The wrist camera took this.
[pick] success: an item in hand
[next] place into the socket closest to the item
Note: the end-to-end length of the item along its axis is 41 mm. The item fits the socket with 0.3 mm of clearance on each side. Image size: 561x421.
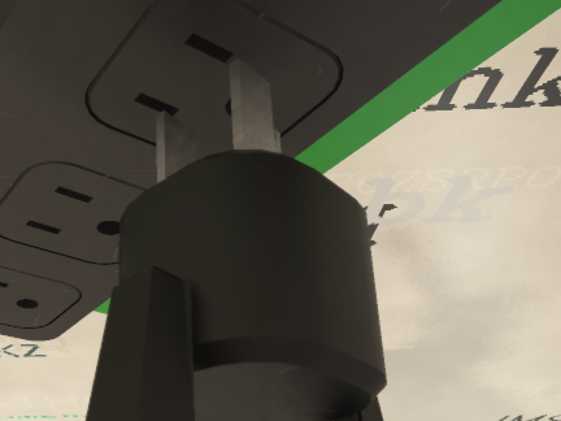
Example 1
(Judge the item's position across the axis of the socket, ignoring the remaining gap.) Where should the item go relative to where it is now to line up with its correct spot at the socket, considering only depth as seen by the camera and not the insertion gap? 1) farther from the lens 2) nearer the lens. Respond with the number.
1

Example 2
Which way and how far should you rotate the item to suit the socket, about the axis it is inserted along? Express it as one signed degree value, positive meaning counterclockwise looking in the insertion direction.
+12°

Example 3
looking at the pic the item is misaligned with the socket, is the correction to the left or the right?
to the left

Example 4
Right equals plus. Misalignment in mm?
3.3 mm
